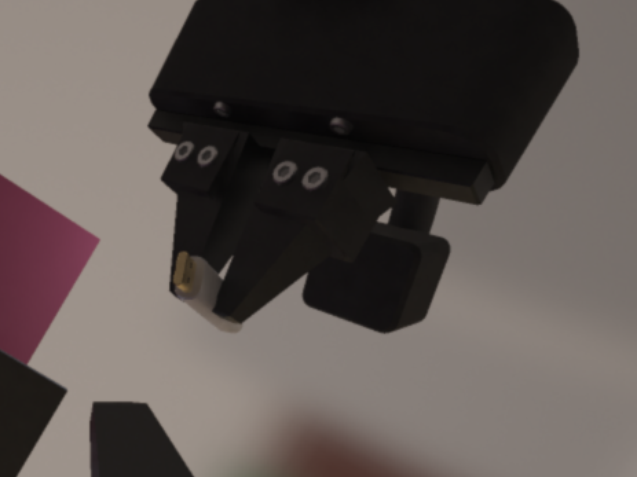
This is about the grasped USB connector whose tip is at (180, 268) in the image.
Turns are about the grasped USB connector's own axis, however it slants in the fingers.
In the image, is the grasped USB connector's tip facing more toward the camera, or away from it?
Toward
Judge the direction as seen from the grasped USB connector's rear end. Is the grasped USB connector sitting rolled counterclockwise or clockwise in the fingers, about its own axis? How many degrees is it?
20 degrees clockwise
